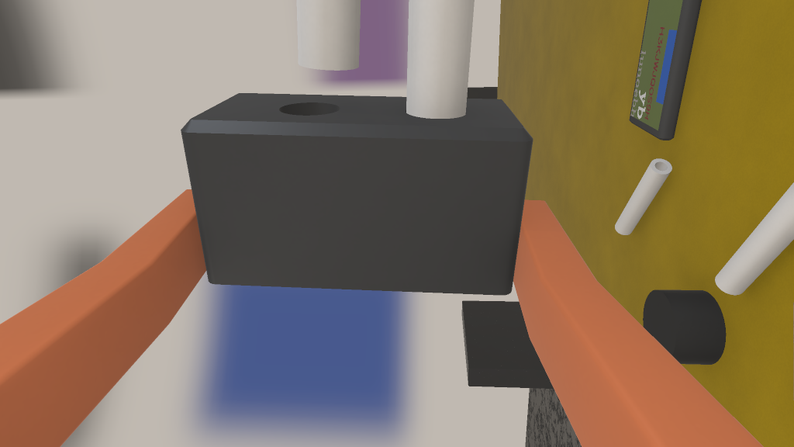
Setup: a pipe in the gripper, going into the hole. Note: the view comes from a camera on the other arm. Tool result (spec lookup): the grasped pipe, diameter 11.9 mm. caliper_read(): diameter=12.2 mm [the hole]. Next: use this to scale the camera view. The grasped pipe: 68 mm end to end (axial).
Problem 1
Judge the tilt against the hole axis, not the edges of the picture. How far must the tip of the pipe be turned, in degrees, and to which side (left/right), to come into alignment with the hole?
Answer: 2.6 degrees, right
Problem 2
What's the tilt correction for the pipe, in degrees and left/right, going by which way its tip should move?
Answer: 2.6° right
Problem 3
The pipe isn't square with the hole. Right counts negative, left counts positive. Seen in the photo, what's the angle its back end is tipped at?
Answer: -2.6°
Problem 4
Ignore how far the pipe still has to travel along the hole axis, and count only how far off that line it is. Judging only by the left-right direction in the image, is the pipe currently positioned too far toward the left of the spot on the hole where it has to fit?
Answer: No
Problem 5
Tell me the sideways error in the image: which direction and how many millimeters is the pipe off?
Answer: Right, 4 mm
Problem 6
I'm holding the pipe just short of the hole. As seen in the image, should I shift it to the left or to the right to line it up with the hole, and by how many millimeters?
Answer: To the left, 4 mm
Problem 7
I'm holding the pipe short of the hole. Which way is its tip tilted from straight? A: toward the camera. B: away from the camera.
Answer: B
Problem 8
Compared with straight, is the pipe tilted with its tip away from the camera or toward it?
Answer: It's tilted with its tip away from the camera.
